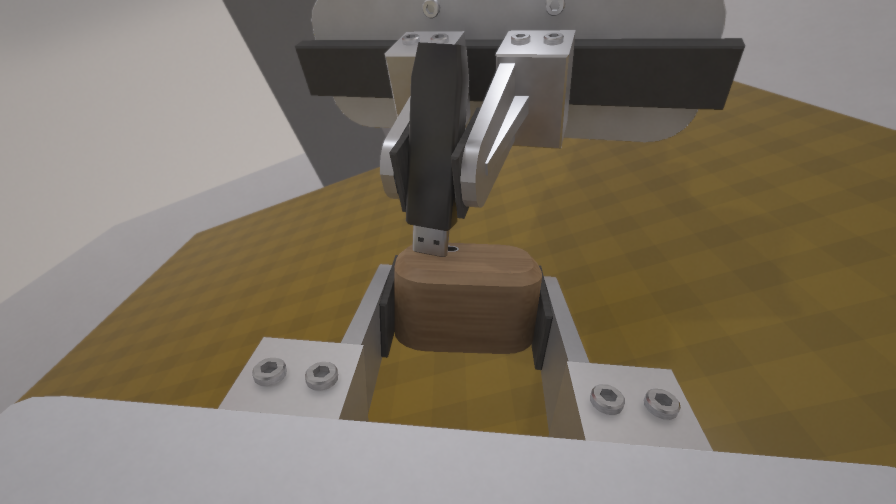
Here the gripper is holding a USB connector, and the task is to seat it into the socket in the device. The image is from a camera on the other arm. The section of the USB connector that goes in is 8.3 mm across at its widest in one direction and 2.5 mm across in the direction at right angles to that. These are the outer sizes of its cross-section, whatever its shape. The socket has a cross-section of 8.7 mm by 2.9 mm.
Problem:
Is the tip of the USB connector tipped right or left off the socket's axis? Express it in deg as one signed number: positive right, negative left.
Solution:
-1.5
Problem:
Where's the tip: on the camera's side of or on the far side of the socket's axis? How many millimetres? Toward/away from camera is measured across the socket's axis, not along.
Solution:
Camera's side, 3.6 mm
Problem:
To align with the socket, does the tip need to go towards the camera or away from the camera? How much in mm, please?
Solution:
Away, 3.6 mm
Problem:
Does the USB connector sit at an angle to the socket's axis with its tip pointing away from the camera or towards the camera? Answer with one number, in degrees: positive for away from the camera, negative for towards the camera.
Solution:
0.0
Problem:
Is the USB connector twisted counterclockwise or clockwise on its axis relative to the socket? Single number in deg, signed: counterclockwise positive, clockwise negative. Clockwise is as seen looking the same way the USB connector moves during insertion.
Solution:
-18.7
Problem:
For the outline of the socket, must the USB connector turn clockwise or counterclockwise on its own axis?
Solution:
Counterclockwise
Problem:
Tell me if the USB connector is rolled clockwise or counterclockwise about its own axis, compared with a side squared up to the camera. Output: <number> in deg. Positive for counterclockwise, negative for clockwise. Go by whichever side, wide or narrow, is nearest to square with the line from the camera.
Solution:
-19.1
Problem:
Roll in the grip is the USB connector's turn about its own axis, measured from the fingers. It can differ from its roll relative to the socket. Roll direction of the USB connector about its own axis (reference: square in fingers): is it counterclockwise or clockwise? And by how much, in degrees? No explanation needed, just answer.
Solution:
Clockwise, 0.4°
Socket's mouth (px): [438, 248]
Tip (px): [429, 253]
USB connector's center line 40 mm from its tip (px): [441, 60]
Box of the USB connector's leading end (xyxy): [412, 248, 447, 257]
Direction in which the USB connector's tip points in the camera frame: [-0.07, 0.92, 0.38]
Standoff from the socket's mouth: 0.2 mm
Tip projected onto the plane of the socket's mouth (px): [429, 254]
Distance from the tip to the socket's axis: 4.1 mm
